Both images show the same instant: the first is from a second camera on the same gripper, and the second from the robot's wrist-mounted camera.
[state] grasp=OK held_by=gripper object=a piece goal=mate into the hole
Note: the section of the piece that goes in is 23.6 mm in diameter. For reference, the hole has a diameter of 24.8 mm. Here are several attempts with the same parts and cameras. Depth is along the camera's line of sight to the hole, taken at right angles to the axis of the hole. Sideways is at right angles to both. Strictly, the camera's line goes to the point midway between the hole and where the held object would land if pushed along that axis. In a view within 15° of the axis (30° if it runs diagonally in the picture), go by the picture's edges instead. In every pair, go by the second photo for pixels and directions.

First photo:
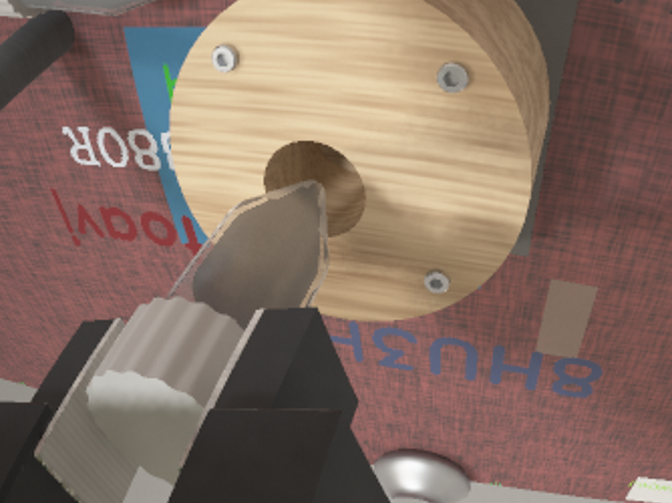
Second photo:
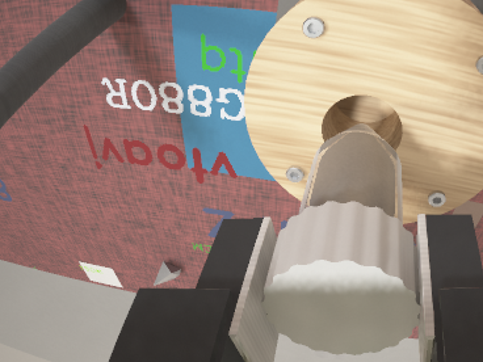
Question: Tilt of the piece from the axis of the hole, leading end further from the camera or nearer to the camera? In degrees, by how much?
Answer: 0°

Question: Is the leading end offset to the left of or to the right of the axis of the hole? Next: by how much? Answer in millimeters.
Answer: 0.0 mm

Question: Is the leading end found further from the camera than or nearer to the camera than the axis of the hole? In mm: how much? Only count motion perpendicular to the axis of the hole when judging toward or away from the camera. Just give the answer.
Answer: 0.0 mm

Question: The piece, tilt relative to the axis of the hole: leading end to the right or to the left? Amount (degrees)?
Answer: 0°

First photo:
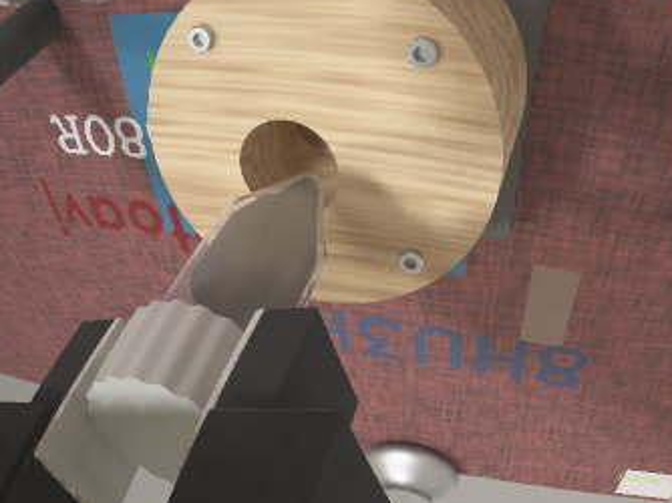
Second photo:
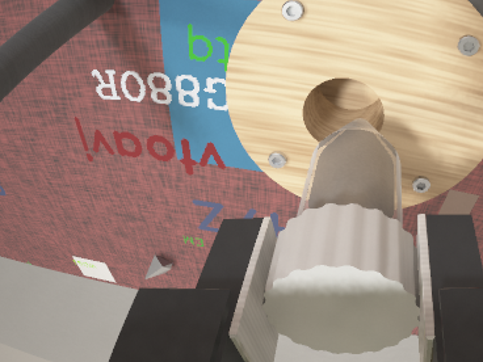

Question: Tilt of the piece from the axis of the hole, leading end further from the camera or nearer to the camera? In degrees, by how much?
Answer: 2° nearer

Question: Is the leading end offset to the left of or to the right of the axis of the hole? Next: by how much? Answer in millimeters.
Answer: 5.7 mm right

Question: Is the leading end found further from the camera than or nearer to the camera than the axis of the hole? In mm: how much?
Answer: 2.1 mm further

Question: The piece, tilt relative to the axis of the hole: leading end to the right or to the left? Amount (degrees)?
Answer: 1° left

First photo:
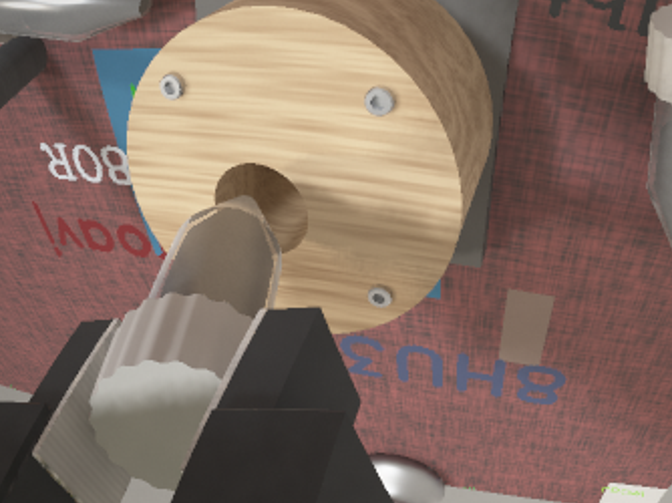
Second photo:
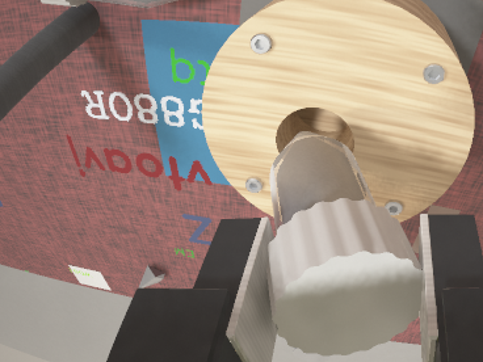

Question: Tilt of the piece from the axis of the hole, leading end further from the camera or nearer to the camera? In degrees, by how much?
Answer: 7° further

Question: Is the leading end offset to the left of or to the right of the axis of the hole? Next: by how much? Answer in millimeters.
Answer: 3.4 mm left

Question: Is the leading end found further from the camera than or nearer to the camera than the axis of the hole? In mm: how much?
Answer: 1.0 mm nearer

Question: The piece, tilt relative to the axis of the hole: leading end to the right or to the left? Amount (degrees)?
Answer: 15° left

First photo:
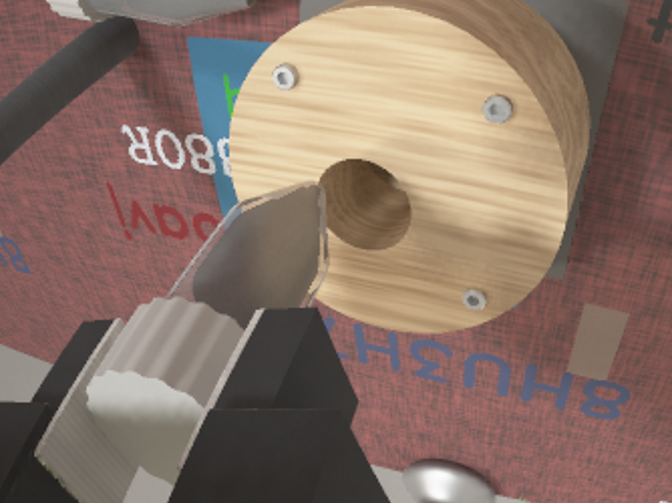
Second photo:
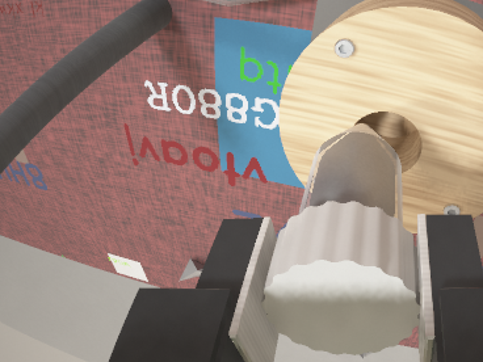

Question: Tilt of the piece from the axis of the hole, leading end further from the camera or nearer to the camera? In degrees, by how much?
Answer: 1° nearer

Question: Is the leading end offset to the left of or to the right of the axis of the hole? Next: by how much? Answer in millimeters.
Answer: 8.1 mm left

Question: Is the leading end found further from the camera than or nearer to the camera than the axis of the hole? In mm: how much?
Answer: 7.6 mm nearer

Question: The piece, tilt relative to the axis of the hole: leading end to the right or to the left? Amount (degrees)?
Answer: 5° left

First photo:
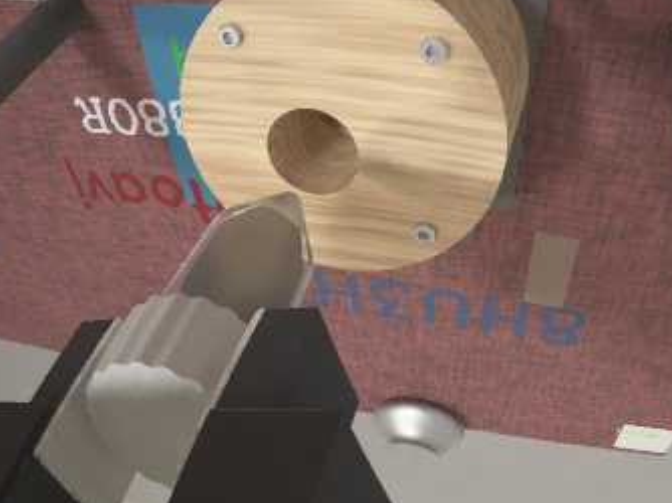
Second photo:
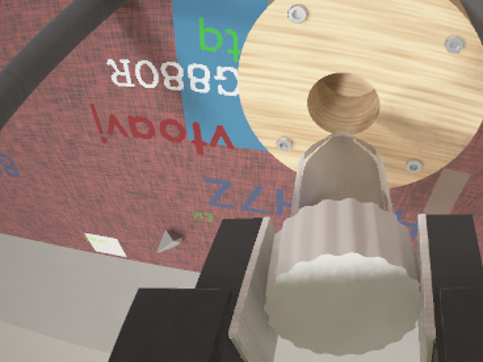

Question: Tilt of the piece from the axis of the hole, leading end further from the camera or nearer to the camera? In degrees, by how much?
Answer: 8° further

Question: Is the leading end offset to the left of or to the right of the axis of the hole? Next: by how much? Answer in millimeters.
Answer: 1.4 mm right

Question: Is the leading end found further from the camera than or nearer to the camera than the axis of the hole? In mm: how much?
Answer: 2.0 mm further

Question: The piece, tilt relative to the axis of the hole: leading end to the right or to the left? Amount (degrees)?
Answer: 5° left

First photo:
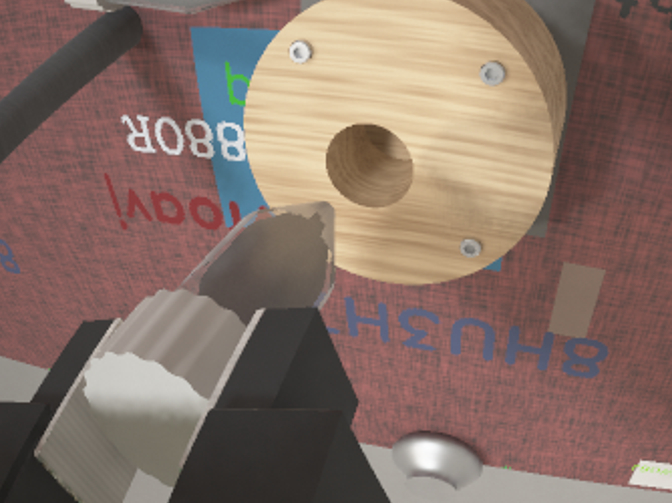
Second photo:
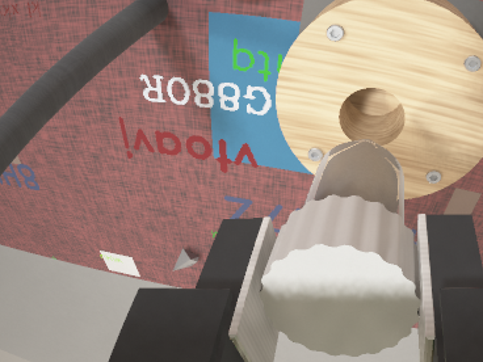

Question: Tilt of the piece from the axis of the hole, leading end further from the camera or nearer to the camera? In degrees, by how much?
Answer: 4° further

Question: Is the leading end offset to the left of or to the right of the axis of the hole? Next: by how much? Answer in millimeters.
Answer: 0.6 mm left

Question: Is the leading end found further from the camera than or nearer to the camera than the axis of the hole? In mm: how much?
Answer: 3.3 mm nearer

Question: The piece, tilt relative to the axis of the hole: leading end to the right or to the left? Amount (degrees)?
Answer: 1° right
